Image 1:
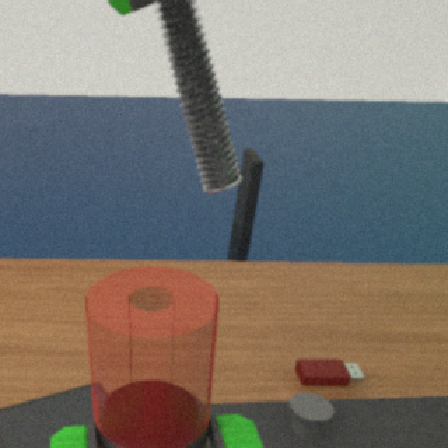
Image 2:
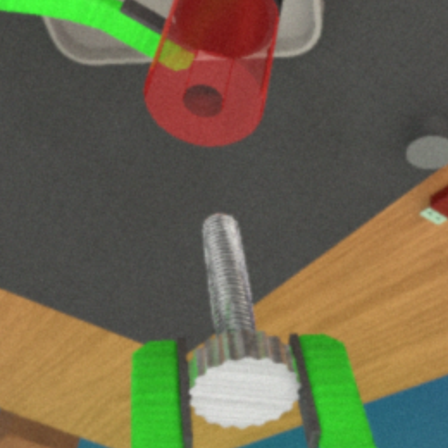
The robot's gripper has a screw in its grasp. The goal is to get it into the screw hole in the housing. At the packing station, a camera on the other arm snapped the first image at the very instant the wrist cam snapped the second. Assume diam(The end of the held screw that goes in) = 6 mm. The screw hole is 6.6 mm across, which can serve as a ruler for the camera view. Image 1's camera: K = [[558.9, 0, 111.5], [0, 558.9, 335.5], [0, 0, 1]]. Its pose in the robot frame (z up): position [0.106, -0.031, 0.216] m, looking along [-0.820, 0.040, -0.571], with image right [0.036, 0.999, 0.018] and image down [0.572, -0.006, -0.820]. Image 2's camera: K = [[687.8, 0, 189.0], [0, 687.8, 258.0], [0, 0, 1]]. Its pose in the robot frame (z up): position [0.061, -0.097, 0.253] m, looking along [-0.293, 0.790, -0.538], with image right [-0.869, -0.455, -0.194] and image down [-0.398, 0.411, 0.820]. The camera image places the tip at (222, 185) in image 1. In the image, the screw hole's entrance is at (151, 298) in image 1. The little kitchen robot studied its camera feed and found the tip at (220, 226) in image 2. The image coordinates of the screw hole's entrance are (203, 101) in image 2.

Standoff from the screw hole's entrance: 11.7 mm
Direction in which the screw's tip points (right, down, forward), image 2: [-0.06, -0.65, 0.75]

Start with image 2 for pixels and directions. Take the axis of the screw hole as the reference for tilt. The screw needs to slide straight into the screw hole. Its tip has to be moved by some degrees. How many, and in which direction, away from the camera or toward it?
14 degrees, toward the camera.

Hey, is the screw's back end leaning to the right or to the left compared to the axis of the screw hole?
Right

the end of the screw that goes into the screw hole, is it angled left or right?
left
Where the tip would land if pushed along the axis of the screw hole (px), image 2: (230, 176)
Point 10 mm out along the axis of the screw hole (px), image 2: (192, 145)
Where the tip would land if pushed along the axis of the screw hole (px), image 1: (217, 255)

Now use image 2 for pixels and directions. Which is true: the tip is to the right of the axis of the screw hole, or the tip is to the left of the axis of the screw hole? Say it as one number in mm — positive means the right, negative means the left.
7.2
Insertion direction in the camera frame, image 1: [0.04, 0.81, 0.59]
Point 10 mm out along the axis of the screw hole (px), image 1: (151, 234)
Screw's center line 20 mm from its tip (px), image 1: (185, 42)

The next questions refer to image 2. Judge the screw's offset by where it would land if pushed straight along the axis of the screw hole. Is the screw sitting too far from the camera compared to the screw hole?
Yes
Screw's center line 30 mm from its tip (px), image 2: (240, 366)

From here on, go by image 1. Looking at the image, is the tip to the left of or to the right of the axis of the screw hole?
Right
